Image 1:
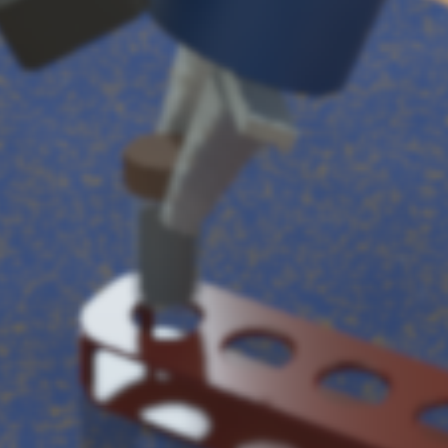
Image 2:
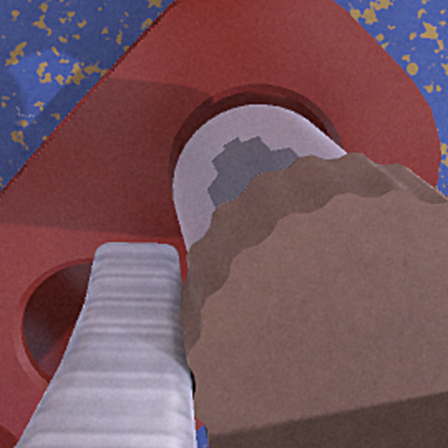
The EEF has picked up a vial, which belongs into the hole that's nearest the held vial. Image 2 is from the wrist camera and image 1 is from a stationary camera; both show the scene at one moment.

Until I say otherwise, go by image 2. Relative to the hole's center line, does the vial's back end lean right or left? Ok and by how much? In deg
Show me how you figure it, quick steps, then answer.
Tip at (256, 185)
30 mm back along its center line: (313, 276)
If it were straight, that would be at (286, 273)
The difference has a component of 27.5 px right
At about 11.53 px/mm, that's 27.5 / 11.53 = 2.4 mm
Its back end leans asin(2.4 / 30) = 5° that way, so its tip points left
Answer: right, 5°
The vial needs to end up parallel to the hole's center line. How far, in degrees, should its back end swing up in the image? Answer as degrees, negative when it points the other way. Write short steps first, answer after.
Tip at (256, 185)
30 mm back along its center line: (313, 276)
If it were straight, that would be at (286, 273)
The difference has a component of 2.8 px down in the image
At about 10.99 px/mm, that's 2.8 / 10.99 = 0.3 mm
Its back end leans asin(0.3 / 30) = 1° that way, so its tip points up in the image
Answer: 1
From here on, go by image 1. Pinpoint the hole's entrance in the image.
(166, 314)
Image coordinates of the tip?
(167, 296)
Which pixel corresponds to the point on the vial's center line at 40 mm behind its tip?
(167, 172)
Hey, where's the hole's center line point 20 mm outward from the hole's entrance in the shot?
(167, 256)
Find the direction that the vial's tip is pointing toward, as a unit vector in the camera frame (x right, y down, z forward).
[-0.01, 0.92, 0.40]
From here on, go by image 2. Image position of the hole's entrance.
(258, 172)
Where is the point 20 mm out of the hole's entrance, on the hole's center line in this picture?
(275, 217)
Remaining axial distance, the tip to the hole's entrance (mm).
6.8 mm
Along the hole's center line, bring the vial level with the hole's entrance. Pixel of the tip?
(251, 172)
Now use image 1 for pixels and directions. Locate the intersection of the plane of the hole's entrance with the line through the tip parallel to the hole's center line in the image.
(167, 316)
